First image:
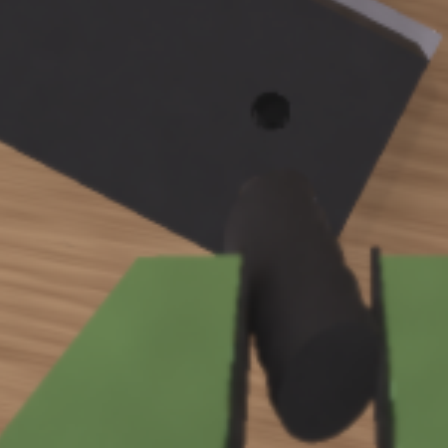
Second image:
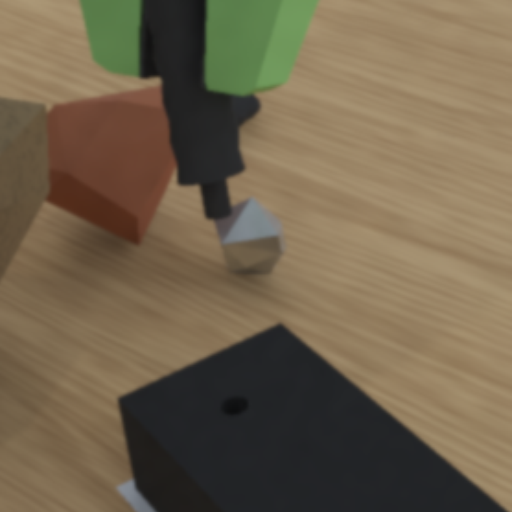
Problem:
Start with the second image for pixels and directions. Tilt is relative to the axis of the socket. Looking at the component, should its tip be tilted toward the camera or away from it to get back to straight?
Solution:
away
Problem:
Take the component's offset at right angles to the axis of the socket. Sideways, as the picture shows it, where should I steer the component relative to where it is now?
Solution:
Further left
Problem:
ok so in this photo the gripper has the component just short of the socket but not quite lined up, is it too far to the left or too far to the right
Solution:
too far to the right
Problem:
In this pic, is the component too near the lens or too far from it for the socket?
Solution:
Too far
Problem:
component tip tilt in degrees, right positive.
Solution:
2
